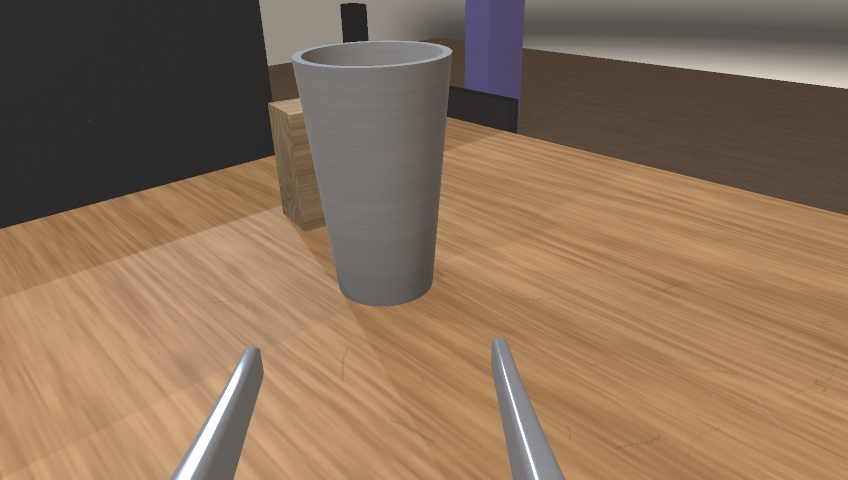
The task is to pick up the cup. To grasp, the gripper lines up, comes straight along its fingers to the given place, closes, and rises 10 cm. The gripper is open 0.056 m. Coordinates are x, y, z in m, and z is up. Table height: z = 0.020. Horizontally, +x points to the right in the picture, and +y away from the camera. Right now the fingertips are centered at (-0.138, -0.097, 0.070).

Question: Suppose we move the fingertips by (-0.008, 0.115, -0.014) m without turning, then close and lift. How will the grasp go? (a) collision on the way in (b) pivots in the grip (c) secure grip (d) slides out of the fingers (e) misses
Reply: c

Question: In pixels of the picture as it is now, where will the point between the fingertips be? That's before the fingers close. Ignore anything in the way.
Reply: (379, 216)

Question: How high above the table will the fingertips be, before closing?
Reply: 0.036 m

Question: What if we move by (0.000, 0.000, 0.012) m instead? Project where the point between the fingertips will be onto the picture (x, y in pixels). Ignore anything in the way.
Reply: (373, 314)

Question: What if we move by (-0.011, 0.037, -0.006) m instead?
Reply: (351, 298)

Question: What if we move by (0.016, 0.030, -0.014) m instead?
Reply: (438, 332)
